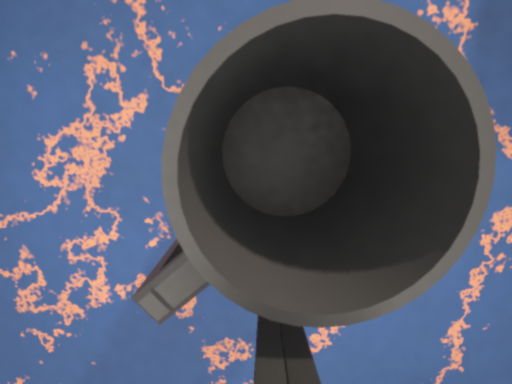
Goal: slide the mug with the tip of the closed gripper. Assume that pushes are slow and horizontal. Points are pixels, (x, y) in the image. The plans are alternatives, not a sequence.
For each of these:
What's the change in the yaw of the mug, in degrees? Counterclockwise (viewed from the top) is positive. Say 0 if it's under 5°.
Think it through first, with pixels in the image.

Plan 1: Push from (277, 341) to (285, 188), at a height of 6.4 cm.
Center of mass: (283, 170)
Looking along the push, its line passes 0.2 cm left of the center of mass.
That leaves almost no lever to turn it.
Answer: 0

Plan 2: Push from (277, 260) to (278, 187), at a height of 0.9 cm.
Center of mass: (283, 170)
The line of the push goes through the center of mass.
That leaves almost no lever to turn it.
Answer: 0
